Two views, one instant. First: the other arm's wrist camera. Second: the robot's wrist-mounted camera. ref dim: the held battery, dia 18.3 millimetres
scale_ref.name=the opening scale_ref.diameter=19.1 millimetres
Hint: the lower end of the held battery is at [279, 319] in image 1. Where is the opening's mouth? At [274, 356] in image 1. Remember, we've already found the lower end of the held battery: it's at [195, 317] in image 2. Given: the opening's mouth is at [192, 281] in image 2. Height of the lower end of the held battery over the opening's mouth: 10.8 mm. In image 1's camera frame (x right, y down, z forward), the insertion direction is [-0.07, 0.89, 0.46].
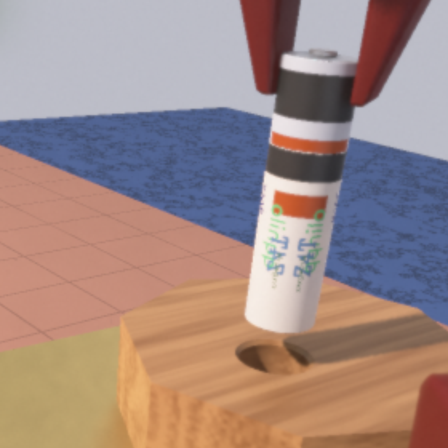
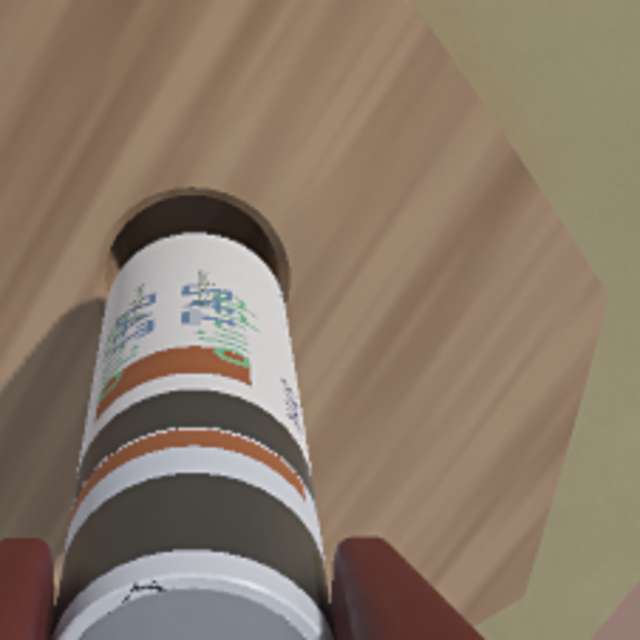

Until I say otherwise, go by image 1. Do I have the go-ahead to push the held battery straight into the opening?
Yes. It's lined up and straight, so push it straight in.
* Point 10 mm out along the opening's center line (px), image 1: [280, 322]
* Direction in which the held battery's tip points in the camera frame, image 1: [-0.07, 0.88, 0.47]
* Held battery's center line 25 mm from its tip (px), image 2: [194, 422]
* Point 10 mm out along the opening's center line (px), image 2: [192, 314]
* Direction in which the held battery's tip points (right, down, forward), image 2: [0.02, -0.49, 0.87]
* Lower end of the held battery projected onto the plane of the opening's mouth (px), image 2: [195, 281]
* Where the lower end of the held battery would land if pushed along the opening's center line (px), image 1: [273, 355]
